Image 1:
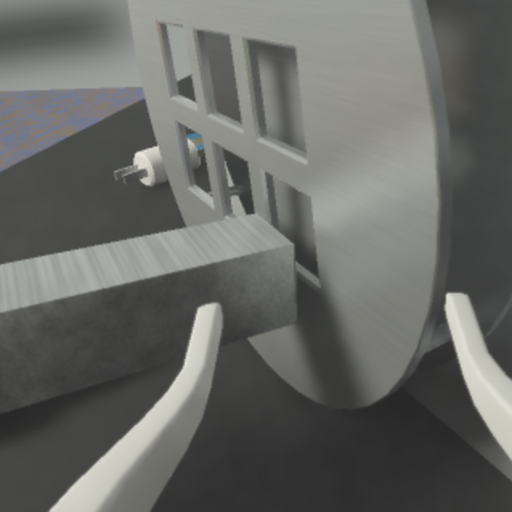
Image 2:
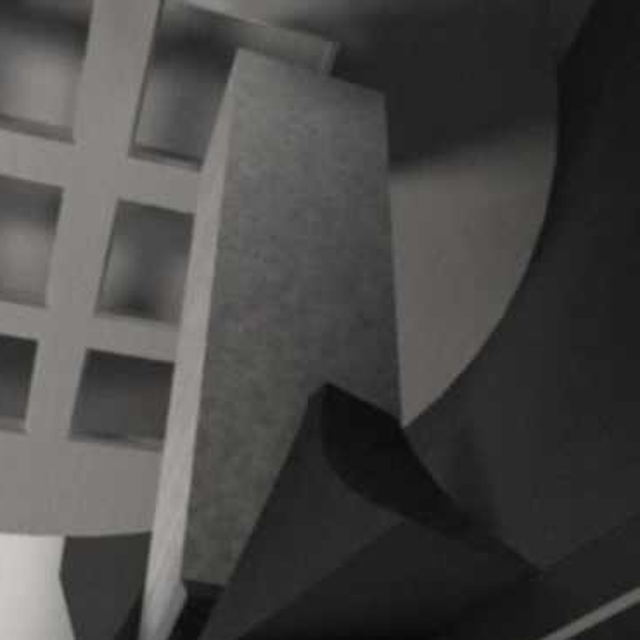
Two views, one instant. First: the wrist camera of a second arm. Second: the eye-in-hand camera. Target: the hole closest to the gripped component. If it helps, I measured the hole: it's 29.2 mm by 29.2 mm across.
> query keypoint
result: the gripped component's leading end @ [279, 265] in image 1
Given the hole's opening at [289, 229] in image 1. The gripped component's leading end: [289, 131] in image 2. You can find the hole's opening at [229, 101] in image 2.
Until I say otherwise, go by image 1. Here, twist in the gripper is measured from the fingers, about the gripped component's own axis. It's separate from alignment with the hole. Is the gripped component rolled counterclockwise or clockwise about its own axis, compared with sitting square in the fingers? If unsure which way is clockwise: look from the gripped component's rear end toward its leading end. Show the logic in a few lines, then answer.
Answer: Across its leading end, its midline runs from [277, 230] to [280, 299]
Square in the fingers, that would run from [282, 236] to [275, 292]
So it's rolled about 17° counterclockwise
Final answer: Counterclockwise
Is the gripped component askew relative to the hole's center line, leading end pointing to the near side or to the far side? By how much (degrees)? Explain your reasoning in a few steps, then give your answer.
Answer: If it were straight, the gripped component would be seen about 69° from end-on
It's seen about 69° from end-on
Its rear end leans 69 - 69 = 0°
Final answer: 0 deg
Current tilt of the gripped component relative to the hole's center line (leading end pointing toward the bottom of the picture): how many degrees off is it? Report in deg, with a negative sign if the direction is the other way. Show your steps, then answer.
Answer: Leading end at [279, 265]
50 mm back along its center line: [107, 308]
If it were straight, that would be at [112, 328]
The difference has a component of 20.2 px toward the top of the picture
At about 3.79 px/mm, that's 20.2 / 3.79 = 5.3 mm
Its rear end leans asin(5.3 / 50) = 6° that way, so its leading end points toward the bottom of the picture
Final answer: 6
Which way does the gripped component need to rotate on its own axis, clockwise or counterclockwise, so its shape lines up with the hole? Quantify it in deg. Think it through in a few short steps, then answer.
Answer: Across its leading end, its midline runs from [277, 230] to [280, 299]
Matched to the hole, that would run from [277, 230] to [280, 299]
So it's rolled about 0°
Final answer: 0 deg
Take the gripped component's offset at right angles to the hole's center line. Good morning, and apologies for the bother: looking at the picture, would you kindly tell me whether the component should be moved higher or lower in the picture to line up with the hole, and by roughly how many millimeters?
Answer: Higher, by 9.3 mm
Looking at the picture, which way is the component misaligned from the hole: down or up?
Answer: Down
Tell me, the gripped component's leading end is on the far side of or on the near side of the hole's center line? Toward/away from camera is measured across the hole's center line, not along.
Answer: Far side
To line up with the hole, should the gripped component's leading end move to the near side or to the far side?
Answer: Near side
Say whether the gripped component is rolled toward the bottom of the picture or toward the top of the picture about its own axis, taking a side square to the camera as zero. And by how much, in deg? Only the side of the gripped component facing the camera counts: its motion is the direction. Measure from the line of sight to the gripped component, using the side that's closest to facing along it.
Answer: Down, 29 deg
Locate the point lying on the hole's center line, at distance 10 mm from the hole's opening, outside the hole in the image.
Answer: [259, 239]
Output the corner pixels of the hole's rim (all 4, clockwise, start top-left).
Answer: [261, 171], [309, 199], [318, 290], [272, 254]
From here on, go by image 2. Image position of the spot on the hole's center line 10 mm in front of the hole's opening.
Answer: [231, 132]
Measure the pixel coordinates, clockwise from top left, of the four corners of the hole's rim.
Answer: [165, 1], [333, 45], [284, 186], [132, 153]
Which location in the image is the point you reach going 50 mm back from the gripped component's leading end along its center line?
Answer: [280, 327]
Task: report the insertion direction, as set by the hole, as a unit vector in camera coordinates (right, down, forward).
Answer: [-0.08, -0.76, 0.64]
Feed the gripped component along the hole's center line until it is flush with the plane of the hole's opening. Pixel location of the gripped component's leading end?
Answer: [287, 116]
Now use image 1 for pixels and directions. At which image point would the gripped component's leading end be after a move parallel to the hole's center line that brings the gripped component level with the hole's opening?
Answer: [292, 260]
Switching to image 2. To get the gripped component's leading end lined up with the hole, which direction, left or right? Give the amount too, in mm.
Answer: Left, 10.0 mm
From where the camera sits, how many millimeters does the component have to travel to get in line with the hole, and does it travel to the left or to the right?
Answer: 10.0 mm, to the left
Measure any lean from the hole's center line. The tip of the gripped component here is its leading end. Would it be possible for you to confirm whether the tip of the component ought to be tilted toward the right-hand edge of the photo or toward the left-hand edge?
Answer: It ought to be tilted toward the left-hand edge.
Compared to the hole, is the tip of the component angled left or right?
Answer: Right.
